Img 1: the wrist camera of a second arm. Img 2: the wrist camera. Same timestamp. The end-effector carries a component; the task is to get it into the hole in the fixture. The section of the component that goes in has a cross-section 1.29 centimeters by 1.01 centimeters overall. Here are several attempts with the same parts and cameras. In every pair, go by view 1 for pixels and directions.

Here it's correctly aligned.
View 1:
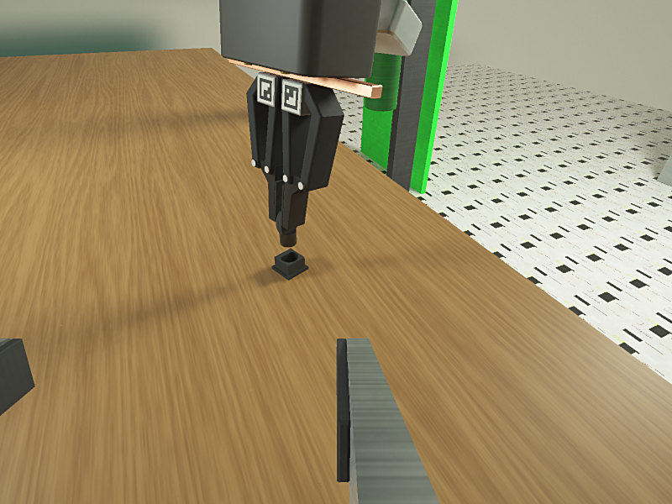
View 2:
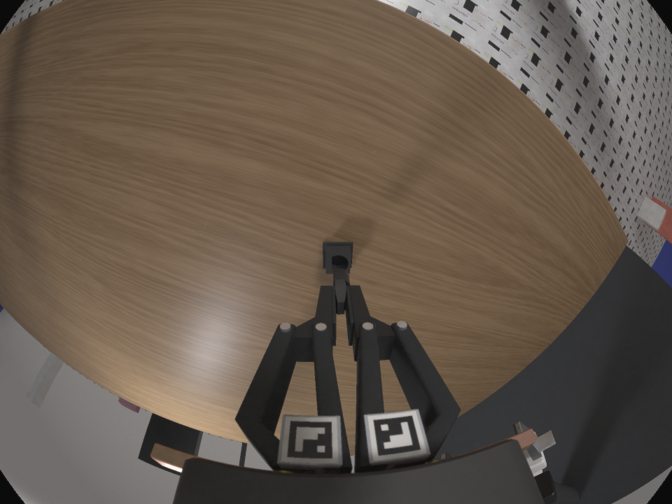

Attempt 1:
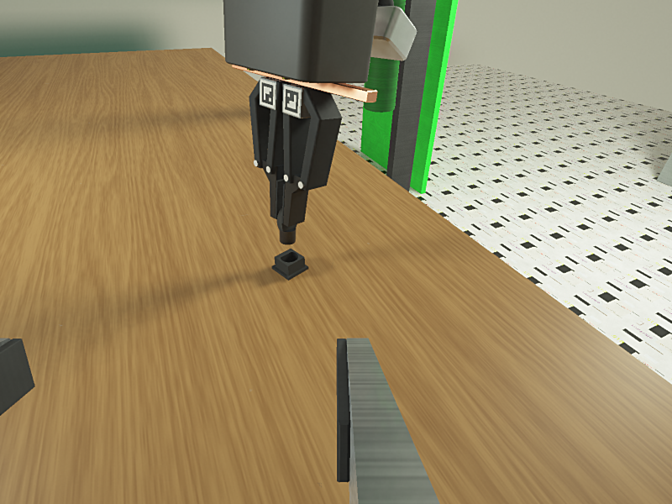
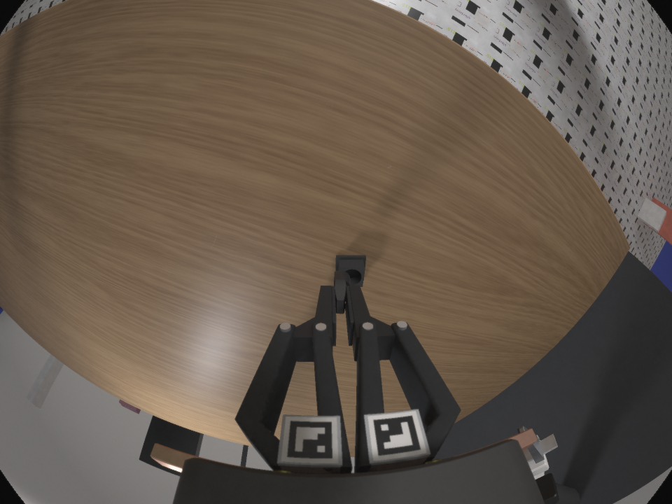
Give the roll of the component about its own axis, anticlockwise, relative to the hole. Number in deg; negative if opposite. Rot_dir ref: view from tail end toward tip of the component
0.0

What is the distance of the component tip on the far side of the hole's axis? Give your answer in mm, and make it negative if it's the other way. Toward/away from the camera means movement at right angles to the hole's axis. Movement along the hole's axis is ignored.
10.0

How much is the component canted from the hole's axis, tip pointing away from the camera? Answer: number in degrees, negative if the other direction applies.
-5.4

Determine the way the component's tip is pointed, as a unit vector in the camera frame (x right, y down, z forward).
[-0.06, 0.87, 0.50]

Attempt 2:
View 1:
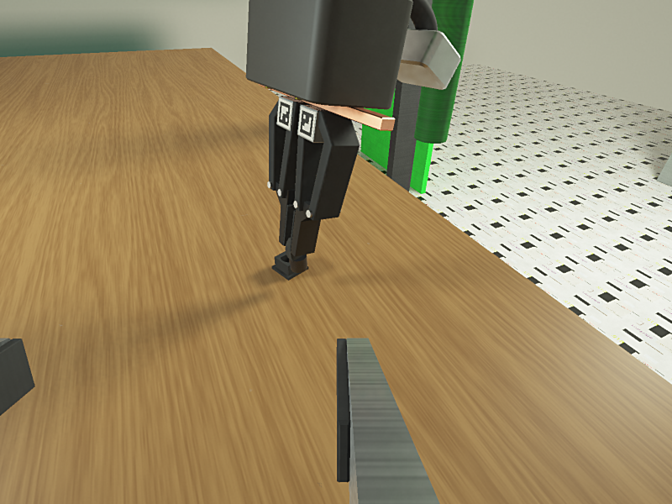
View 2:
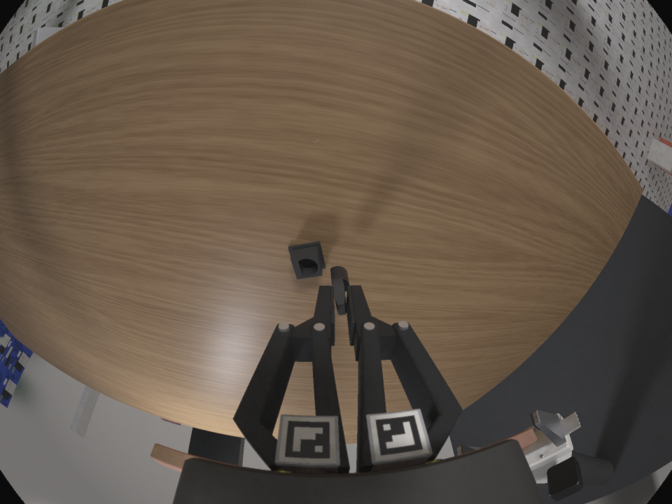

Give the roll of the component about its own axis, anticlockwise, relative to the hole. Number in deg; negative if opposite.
-2.0

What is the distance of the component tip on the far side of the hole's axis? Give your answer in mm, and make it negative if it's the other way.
-17.7

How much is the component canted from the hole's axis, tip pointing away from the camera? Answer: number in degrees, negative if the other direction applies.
3.4

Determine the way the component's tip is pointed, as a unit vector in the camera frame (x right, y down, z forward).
[0.02, 0.77, 0.63]

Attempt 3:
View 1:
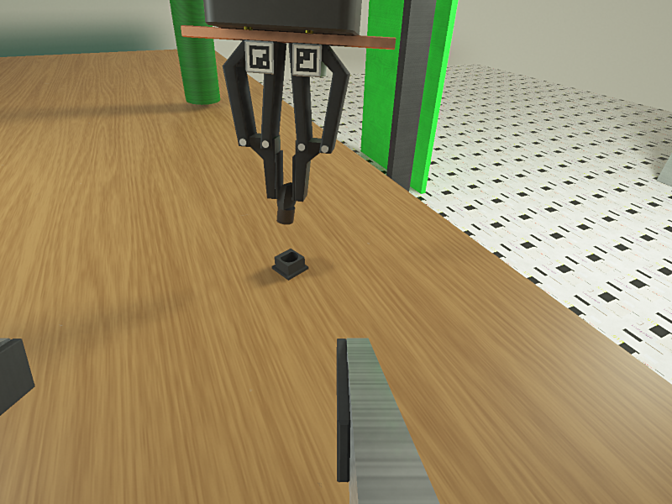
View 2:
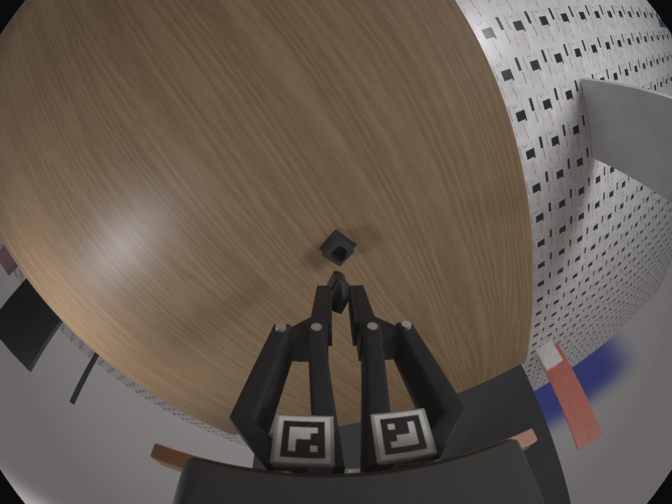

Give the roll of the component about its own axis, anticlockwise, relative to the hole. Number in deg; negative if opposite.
13.0

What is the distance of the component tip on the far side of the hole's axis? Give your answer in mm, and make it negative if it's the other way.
2.3

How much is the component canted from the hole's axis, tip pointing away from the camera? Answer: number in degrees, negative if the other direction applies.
-6.9

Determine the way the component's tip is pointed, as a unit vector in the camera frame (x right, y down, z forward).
[-0.16, 0.88, 0.46]

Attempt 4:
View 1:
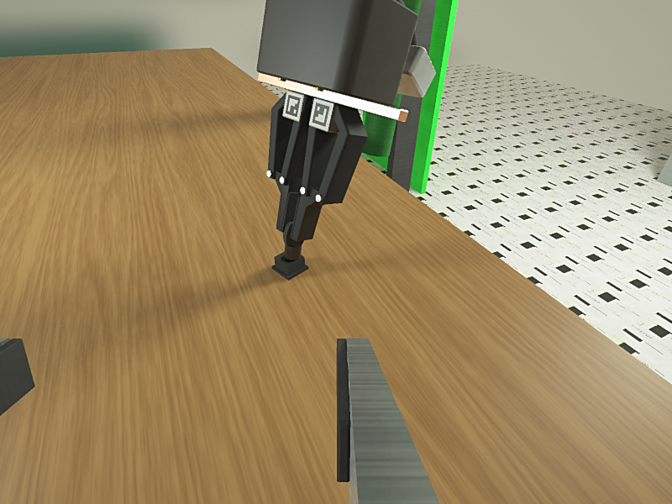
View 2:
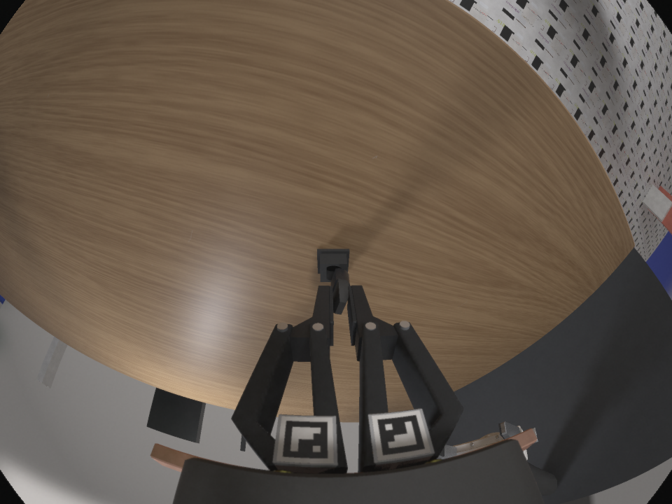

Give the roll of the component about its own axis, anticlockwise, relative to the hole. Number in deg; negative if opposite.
-15.5

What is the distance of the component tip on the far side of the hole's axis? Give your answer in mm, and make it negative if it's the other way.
-2.5

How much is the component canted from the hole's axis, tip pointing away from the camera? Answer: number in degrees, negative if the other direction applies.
-6.0

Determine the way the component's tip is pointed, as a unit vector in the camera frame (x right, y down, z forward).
[-0.14, 0.87, 0.48]
